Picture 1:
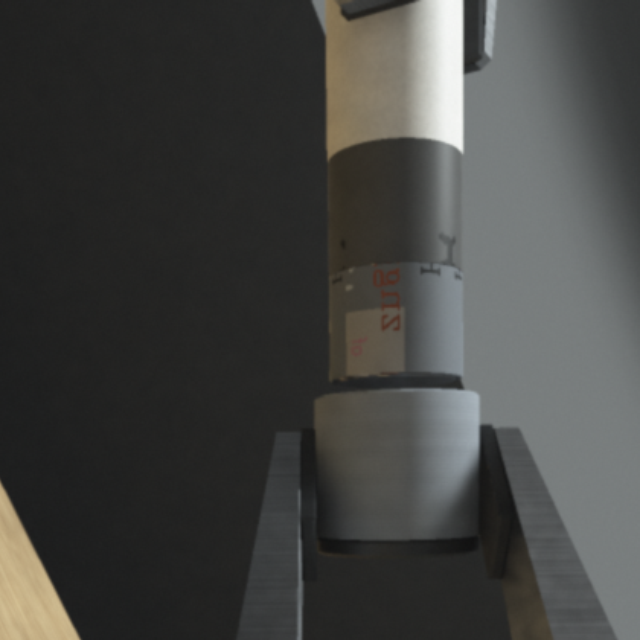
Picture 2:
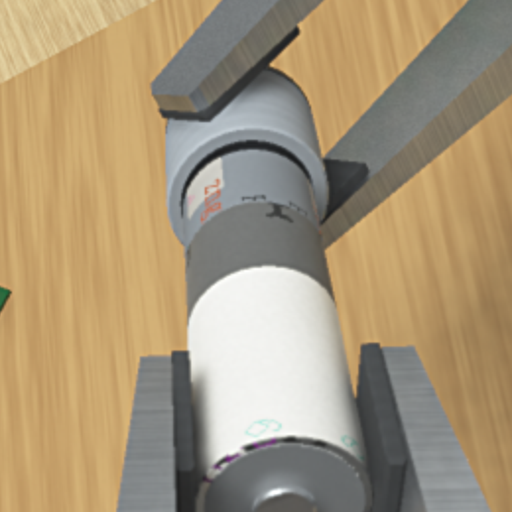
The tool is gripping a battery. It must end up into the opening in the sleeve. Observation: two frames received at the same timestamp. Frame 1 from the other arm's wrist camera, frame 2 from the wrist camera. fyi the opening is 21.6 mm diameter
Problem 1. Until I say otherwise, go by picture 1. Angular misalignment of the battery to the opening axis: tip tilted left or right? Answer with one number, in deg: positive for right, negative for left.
0

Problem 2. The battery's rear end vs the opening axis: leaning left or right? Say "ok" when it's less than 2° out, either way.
ok
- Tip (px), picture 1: (395, 382)
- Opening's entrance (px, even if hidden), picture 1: (396, 396)
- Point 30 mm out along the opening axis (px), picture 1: (394, 203)
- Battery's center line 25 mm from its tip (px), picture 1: (394, 221)
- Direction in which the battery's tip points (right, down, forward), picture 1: [0.02, 1.00, 0.08]
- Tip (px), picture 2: (248, 209)
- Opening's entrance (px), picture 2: (247, 202)
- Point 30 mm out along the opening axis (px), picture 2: (259, 306)
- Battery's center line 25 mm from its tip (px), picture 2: (258, 295)
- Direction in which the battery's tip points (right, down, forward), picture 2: [0.04, -0.68, 0.73]
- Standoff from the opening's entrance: 2 mm
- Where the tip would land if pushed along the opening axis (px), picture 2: (247, 202)
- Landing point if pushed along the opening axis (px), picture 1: (396, 396)
